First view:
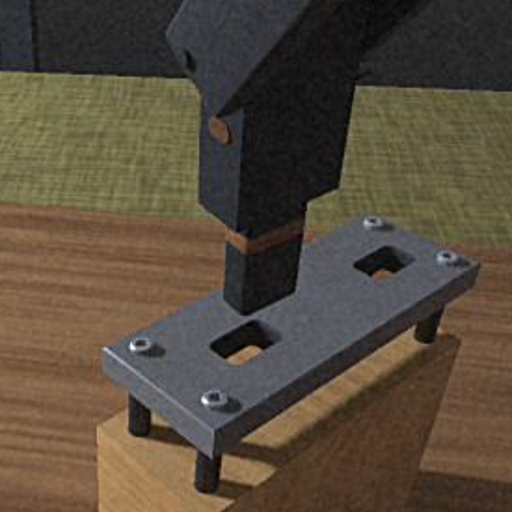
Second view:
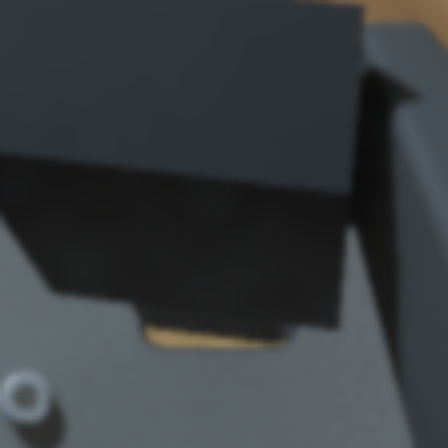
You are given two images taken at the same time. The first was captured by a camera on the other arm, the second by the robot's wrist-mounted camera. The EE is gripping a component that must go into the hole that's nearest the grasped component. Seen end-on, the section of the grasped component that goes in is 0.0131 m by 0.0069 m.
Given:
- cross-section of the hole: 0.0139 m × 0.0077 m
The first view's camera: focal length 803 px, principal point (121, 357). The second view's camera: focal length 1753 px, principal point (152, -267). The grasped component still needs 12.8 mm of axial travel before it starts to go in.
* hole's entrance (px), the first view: (246, 341)
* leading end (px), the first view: (259, 295)
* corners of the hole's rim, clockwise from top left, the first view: (207, 345), (256, 318), (284, 336), (236, 365)
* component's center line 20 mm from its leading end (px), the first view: (267, 205)
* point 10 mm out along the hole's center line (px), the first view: (251, 299)
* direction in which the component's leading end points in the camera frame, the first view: [0.05, 0.70, 0.71]
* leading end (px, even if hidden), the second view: (216, 296)
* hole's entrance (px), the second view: (219, 302)
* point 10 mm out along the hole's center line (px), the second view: (225, 275)
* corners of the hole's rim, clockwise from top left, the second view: (144, 260), (291, 261), (294, 345), (144, 344)
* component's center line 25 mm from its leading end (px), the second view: (200, 233)
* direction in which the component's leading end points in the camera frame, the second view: [0.08, 0.47, 0.88]
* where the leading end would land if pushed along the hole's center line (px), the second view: (208, 330)
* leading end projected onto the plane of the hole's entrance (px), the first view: (252, 349)
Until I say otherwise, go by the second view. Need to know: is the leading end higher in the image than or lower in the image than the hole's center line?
lower
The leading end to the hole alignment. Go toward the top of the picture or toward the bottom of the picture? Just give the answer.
up
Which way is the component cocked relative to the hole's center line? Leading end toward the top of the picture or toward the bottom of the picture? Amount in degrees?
2.8° up
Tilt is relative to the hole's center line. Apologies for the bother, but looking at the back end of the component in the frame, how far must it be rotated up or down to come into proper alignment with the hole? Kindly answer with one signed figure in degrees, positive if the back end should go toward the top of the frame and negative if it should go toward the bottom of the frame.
+2.8°
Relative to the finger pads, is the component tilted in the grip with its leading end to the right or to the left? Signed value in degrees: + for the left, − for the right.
-4.6
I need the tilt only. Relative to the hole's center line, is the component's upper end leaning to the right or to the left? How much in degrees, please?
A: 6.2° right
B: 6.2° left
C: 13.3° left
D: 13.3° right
B
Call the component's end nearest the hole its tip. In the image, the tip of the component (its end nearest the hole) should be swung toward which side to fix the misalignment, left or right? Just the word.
left
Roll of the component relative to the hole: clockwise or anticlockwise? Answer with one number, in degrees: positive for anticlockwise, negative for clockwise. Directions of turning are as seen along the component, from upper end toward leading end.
-8.0
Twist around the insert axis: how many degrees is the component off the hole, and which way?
8.0°, clockwise
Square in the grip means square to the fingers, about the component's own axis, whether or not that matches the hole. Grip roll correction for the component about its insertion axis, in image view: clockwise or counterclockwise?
counterclockwise
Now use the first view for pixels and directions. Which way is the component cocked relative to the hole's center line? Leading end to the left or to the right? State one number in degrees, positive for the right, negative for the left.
1.7
